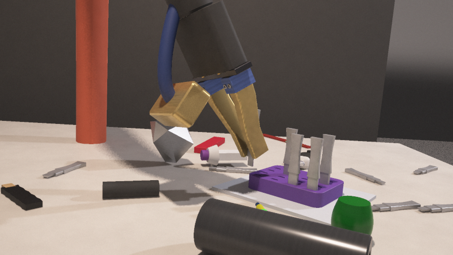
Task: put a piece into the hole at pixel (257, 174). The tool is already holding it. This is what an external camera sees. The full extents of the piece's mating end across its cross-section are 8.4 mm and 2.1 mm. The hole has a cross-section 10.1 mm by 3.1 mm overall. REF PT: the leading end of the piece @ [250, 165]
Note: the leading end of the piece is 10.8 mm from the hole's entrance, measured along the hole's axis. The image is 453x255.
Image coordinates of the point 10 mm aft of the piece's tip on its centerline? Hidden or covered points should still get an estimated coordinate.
[251, 157]

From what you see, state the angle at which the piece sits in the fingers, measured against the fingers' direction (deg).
28

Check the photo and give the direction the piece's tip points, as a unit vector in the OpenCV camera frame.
[-0.07, 0.99, 0.16]

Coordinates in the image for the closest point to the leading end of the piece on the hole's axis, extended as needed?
[258, 165]

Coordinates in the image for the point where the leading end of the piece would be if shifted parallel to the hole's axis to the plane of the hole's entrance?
[249, 175]

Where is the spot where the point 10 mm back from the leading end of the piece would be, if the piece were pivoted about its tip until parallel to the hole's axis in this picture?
[251, 157]
